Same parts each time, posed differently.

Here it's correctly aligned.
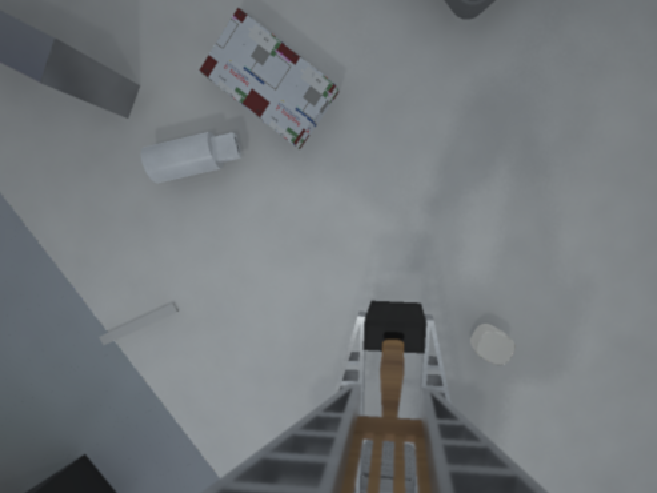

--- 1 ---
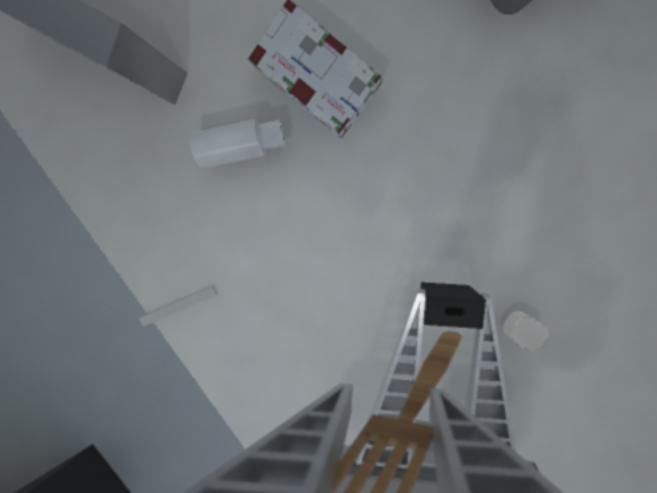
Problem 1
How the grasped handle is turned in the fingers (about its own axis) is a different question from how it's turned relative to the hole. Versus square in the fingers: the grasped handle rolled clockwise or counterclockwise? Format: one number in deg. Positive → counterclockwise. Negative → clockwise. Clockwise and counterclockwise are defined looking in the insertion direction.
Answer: 1

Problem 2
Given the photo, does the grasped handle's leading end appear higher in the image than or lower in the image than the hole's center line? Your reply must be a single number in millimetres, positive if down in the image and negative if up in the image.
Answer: 4.8

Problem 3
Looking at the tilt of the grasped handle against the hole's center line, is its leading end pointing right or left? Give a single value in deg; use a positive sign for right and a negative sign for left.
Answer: 16

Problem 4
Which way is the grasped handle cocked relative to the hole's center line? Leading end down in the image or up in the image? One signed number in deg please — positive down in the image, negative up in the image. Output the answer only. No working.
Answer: -4
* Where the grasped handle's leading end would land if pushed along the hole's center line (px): (446, 320)
